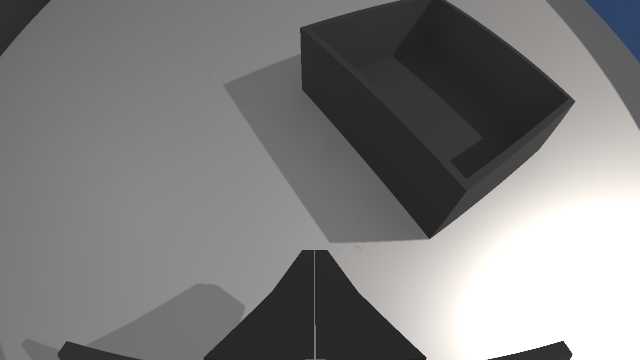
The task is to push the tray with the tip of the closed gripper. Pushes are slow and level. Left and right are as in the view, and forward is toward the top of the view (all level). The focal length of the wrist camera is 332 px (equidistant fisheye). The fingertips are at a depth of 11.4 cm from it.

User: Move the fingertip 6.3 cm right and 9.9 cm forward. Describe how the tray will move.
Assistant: It slides along with almost no turn.
